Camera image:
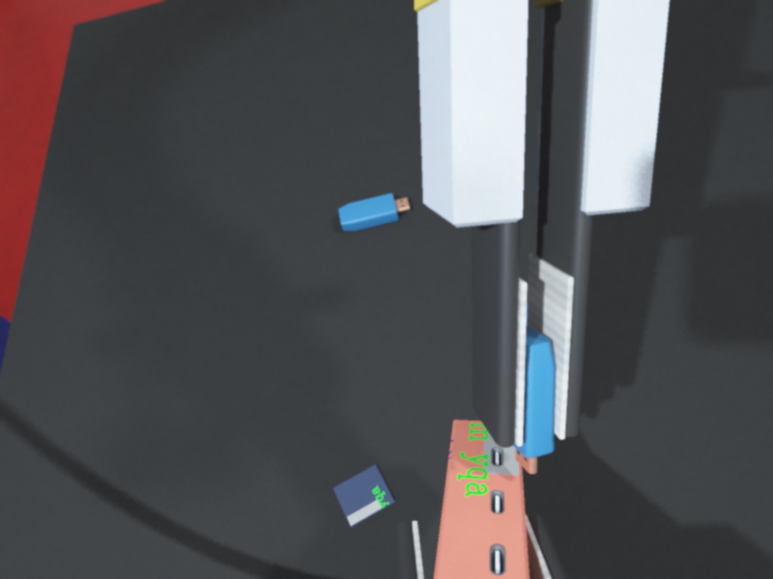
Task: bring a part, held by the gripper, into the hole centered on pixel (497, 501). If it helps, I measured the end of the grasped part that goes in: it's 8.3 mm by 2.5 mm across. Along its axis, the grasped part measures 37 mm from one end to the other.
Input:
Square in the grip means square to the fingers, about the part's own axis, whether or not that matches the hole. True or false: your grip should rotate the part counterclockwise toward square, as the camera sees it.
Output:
False

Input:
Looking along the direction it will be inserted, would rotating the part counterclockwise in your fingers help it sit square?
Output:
No

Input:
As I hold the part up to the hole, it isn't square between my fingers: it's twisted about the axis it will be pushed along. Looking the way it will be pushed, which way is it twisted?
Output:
Counterclockwise

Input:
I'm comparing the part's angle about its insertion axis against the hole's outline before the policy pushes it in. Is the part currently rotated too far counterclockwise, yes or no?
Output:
Yes.

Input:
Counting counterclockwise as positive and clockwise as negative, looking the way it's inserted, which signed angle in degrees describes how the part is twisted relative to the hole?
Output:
29°

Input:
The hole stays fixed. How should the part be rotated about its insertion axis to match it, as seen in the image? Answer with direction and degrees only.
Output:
clockwise 29 degrees

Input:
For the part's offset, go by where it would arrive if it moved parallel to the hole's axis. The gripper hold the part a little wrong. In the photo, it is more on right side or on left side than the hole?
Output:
Right side

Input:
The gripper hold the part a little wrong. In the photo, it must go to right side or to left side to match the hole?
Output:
Left side

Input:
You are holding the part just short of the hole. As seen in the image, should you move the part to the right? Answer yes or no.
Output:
No

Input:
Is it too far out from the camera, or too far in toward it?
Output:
Too far out from the camera, 8.4 mm.

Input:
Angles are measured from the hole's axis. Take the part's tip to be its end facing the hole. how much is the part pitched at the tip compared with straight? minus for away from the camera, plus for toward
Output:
+2°

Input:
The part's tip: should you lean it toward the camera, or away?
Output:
away
